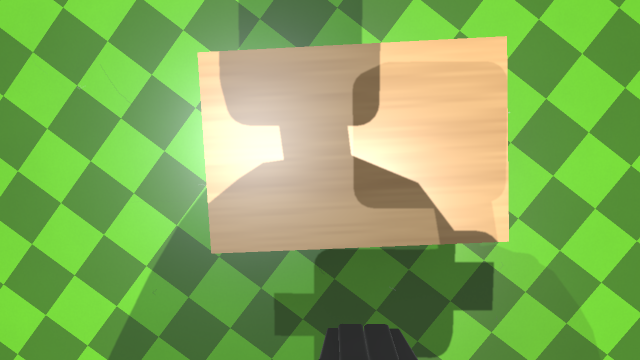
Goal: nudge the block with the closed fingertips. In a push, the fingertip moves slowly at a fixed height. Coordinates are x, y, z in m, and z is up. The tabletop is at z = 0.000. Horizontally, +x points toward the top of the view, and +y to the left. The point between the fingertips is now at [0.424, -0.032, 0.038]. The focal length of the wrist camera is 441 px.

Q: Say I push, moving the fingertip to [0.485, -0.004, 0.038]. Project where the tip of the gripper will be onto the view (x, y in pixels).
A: [266, 148]

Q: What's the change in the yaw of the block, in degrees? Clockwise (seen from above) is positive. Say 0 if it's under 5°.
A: 33
